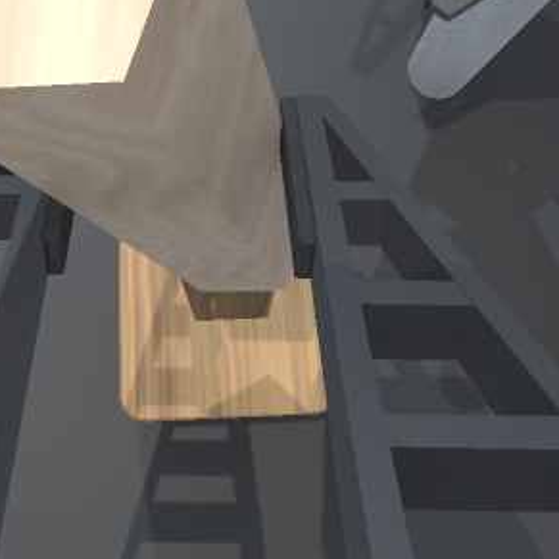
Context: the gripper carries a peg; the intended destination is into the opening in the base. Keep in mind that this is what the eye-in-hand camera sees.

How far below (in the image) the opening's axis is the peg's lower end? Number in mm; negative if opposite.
-0.7
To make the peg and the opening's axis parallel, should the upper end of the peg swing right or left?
right
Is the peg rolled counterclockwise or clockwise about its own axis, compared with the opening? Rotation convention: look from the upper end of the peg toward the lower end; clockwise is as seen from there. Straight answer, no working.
clockwise
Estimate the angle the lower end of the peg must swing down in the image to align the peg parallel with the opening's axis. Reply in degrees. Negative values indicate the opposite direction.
1
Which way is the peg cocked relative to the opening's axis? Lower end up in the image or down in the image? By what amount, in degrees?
1° up
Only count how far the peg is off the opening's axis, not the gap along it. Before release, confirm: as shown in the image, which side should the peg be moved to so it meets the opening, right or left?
Left
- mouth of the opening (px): (229, 268)
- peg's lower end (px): (242, 231)
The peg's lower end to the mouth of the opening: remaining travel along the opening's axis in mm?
Can't tell exactly from nearly end-on: roughly 27 to 49 mm. A look from the side would settle it.
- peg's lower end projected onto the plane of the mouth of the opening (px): (231, 265)
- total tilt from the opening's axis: 11°
